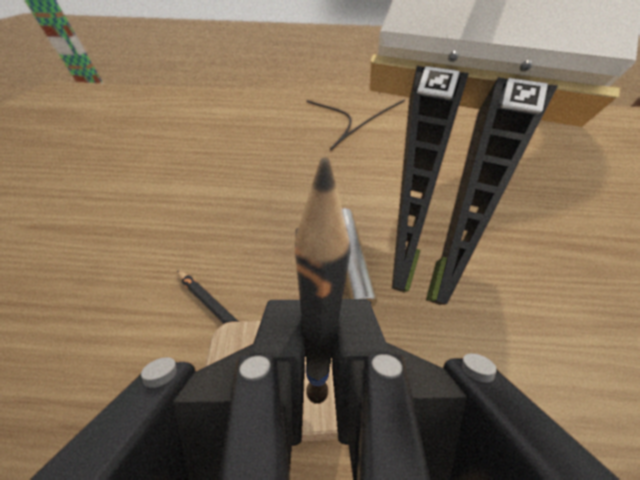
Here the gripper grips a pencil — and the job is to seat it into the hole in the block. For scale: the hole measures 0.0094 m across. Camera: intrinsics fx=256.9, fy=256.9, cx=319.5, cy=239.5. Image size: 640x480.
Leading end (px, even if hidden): (317, 373)
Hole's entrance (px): (317, 390)
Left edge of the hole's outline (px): (305, 390)
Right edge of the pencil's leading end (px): (326, 373)
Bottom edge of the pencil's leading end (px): (317, 383)
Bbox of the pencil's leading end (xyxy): [308, 363, 326, 383]
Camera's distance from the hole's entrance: 12.2 cm
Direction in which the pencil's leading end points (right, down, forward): [-0.02, 0.64, 0.77]
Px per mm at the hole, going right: 2.4
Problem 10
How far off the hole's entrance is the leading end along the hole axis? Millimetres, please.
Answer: Can't tell exactly from nearly end-on: probably 14 to 27 mm. A side view would help.
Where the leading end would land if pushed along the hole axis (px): (317, 385)
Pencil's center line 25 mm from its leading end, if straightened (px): (318, 351)
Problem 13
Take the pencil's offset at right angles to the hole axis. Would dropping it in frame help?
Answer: Yes
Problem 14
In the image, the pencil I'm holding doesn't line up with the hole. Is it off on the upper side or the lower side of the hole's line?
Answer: upper
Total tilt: 0 deg
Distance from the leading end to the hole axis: 2 mm
